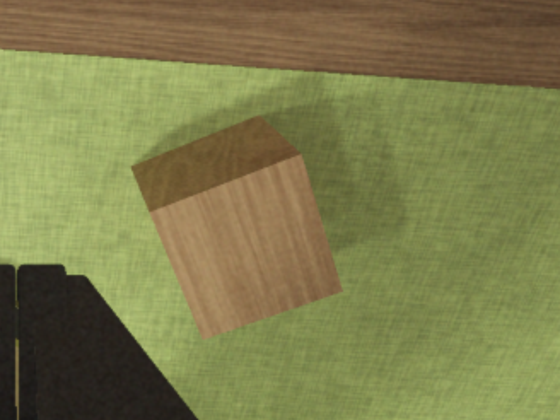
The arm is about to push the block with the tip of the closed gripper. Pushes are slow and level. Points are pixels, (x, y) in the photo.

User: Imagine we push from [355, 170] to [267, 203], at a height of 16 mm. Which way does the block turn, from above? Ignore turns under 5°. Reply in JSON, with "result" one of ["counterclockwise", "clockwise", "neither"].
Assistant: {"result": "neither"}
